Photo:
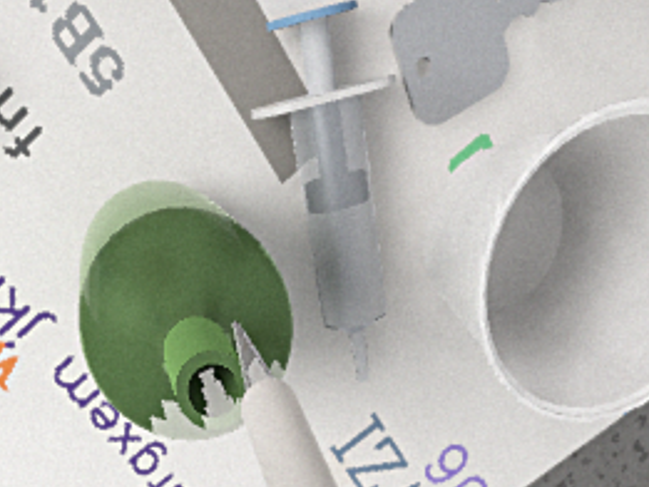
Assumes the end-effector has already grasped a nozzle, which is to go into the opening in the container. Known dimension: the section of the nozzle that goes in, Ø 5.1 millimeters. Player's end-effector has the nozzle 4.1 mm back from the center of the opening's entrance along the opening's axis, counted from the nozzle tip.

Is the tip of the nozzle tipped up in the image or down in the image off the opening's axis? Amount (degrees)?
Up, 11°
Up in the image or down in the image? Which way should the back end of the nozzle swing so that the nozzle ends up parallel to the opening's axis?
Up
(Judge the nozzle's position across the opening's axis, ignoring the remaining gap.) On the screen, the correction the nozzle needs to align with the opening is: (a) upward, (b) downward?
(b) downward
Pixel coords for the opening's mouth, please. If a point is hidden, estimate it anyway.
(213, 391)
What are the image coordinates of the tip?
(236, 325)
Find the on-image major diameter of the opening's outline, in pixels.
53 px
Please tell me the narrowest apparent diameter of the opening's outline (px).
51 px
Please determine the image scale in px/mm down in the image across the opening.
6.4
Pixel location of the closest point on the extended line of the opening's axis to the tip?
(216, 398)
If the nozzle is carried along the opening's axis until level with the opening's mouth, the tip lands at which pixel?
(232, 319)
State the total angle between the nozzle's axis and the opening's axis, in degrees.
11°
